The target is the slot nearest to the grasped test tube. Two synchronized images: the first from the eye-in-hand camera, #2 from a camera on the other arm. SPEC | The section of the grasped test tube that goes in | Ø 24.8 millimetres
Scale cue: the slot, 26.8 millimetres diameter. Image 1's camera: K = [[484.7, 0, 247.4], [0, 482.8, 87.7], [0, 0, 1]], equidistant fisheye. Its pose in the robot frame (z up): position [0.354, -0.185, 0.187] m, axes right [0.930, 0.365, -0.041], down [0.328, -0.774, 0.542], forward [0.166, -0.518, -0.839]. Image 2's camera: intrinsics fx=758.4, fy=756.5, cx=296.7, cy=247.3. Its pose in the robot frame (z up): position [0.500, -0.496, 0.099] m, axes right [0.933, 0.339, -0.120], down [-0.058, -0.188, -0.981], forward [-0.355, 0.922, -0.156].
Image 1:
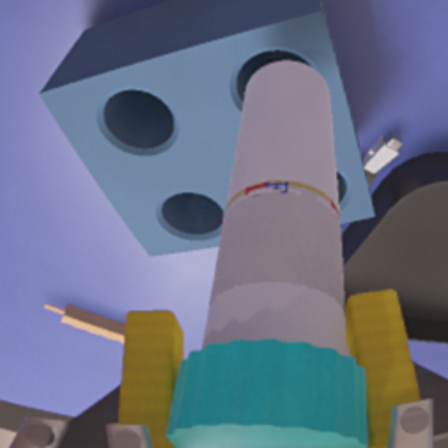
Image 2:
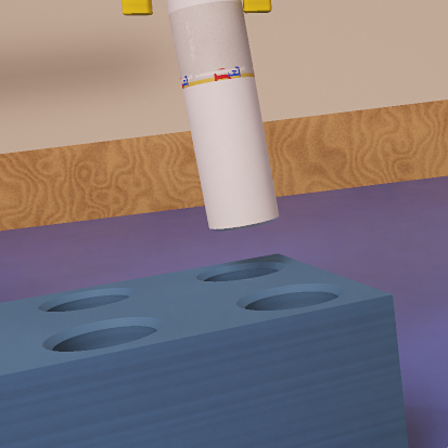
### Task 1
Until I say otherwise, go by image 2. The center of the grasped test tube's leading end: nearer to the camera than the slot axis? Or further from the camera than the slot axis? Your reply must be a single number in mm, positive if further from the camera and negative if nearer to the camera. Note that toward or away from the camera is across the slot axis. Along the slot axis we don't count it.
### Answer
7.0

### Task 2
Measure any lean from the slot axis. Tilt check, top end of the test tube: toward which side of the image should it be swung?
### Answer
Right

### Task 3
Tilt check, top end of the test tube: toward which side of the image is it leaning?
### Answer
Left

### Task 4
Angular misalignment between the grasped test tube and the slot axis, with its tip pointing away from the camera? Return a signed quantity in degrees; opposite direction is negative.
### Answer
0

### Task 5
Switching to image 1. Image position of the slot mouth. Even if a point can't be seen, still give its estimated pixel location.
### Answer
(276, 88)

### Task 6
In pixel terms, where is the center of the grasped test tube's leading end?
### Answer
(287, 95)

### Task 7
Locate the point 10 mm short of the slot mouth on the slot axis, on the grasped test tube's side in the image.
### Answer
(276, 105)

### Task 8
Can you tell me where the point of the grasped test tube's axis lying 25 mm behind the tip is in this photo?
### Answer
(285, 150)

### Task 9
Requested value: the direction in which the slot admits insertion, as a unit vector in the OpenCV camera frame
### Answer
[0.04, -0.54, 0.84]

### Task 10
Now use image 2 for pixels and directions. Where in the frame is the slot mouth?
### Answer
(241, 271)

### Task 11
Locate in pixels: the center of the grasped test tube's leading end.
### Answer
(244, 224)

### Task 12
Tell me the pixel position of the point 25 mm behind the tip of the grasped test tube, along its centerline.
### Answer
(231, 153)

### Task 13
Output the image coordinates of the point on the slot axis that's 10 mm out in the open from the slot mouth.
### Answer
(237, 242)

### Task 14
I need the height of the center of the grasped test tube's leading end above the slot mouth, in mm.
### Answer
15.1 mm

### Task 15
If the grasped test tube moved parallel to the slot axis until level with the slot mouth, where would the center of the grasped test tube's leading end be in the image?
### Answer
(250, 266)

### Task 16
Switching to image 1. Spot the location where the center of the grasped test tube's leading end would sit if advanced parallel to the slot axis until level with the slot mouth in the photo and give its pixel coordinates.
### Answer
(286, 69)

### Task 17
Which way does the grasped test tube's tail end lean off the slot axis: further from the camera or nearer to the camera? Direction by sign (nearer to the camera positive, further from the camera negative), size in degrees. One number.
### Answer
0
